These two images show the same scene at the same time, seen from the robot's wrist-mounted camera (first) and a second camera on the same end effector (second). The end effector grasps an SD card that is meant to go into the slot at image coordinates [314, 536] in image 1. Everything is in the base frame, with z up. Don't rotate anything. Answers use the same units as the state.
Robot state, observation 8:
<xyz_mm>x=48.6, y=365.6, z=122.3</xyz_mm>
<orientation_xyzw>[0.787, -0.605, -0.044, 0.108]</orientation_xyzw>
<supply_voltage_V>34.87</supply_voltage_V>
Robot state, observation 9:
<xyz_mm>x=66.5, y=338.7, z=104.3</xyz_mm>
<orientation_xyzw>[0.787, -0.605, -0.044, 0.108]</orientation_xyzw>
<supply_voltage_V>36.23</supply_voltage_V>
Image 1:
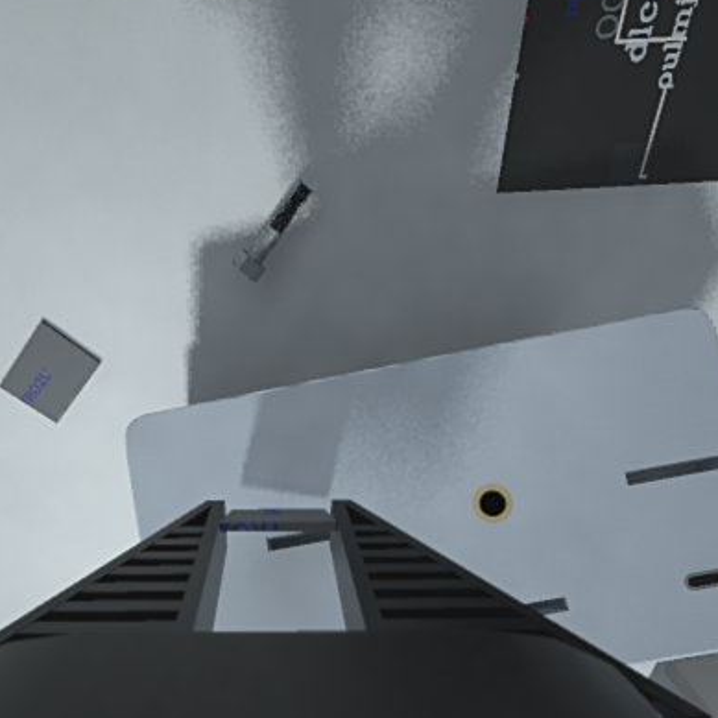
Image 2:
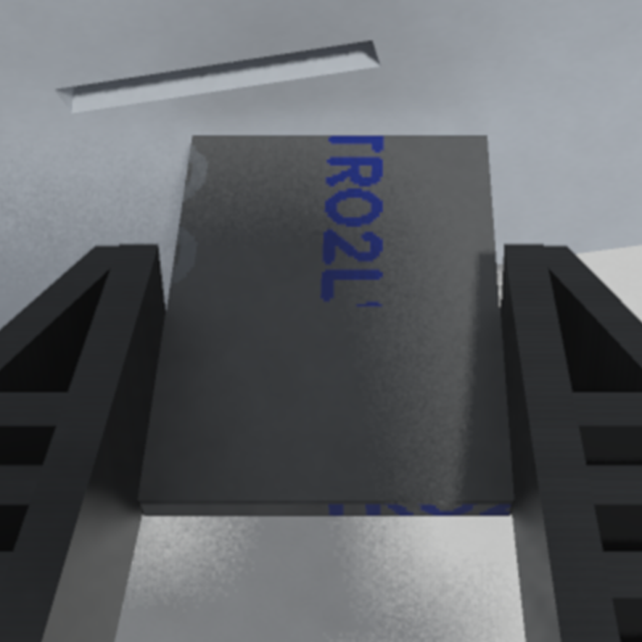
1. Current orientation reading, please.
[0.787, -0.605, -0.044, 0.108]
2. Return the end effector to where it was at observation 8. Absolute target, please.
x=48.6, y=365.6, z=122.3
